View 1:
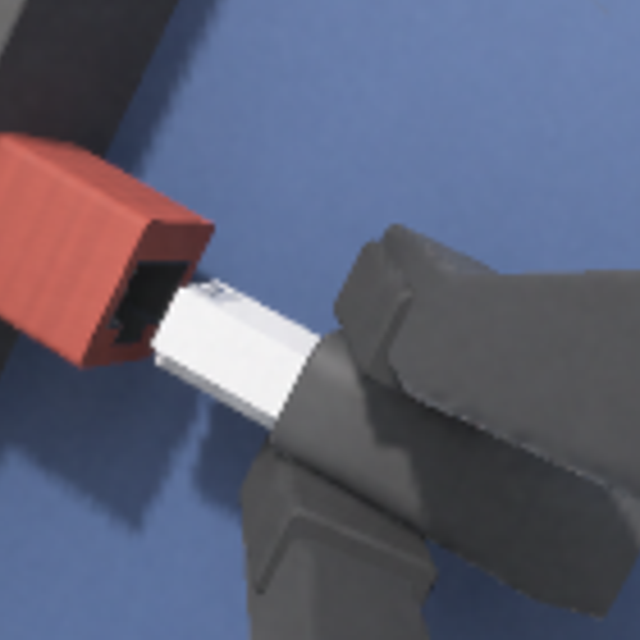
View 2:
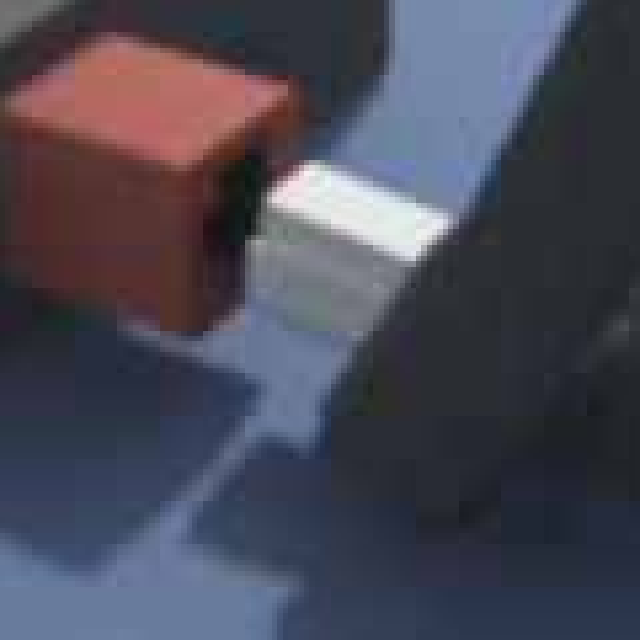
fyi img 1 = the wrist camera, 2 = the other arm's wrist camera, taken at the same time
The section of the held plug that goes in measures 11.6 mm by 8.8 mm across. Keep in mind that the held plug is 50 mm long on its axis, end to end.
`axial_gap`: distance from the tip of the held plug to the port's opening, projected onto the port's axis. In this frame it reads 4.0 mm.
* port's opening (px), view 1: x=150, y=293
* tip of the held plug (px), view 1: x=184, y=311
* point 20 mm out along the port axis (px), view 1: x=311, y=390
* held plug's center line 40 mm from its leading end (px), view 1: x=535, y=508
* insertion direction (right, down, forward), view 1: [-0.82, -0.45, 0.34]
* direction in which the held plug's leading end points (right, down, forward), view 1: [-0.86, -0.45, 0.26]
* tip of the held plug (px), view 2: x=282, y=239
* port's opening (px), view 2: x=243, y=217
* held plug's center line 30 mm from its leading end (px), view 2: x=601, y=373
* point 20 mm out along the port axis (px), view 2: x=448, y=286
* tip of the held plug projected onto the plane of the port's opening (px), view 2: x=243, y=226
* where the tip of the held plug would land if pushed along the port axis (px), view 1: x=153, y=293
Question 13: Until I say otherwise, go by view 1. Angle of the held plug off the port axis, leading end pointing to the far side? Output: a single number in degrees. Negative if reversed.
-5
